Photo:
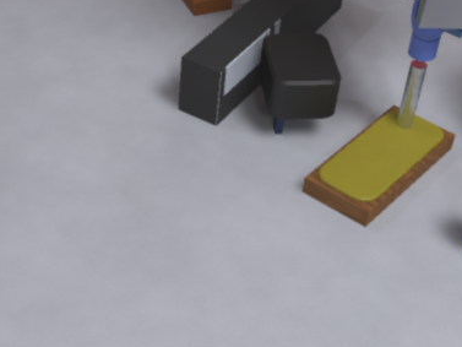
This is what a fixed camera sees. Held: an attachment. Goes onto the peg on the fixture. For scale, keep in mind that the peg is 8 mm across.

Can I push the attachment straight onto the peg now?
Yes. It's lined up and straight, so guide it straight on.
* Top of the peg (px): [419, 64]
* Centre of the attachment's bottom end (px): [421, 54]
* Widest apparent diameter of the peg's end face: 17 px
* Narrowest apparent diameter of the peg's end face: 9 px
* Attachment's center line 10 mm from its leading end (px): [426, 36]
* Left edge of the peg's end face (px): [410, 62]
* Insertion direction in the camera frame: [-0.02, 0.74, 0.67]
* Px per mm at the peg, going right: 2.1
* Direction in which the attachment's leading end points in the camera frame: [-0.02, 0.74, 0.67]
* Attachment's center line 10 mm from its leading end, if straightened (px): [426, 36]
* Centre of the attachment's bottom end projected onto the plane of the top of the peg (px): [419, 64]
